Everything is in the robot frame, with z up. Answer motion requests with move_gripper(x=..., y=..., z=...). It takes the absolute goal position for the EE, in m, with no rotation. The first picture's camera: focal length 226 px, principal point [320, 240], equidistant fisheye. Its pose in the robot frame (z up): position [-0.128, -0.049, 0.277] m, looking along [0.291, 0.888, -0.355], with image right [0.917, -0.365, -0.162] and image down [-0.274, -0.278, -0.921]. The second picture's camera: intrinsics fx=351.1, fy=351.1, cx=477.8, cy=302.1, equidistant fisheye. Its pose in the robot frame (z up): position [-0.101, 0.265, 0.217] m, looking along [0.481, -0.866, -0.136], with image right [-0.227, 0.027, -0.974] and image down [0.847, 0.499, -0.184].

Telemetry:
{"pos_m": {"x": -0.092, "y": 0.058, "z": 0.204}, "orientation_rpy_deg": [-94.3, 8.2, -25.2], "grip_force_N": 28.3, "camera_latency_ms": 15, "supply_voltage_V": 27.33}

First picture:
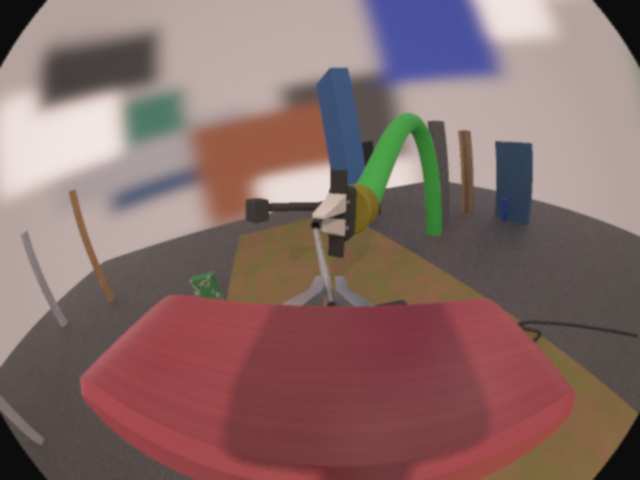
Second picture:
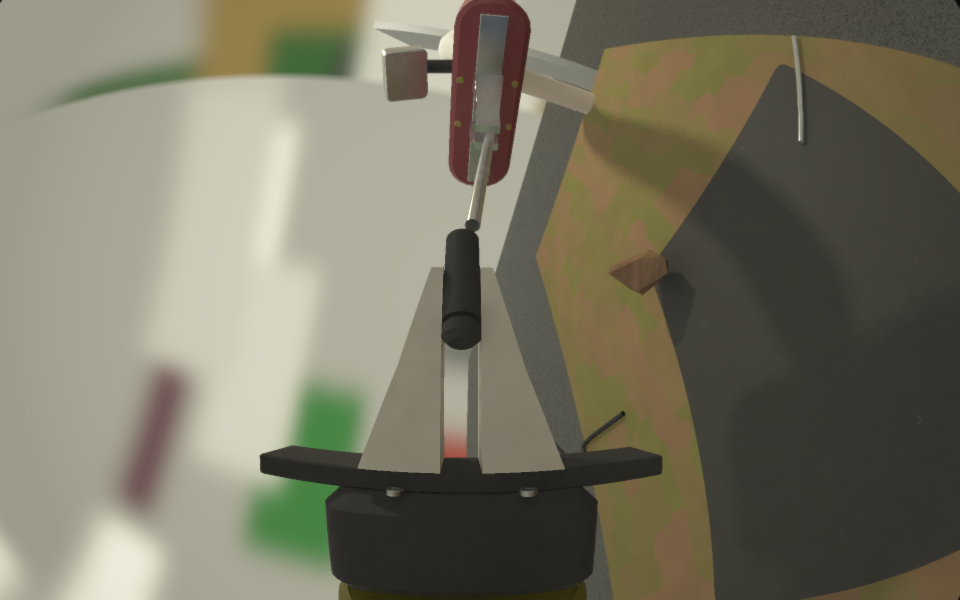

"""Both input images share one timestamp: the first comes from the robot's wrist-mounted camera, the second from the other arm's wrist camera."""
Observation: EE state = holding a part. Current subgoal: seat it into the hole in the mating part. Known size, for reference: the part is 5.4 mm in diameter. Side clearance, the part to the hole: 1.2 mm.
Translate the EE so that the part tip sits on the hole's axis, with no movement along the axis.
move_gripper(x=-0.092, y=0.058, z=0.207)

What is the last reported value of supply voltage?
27.33 V
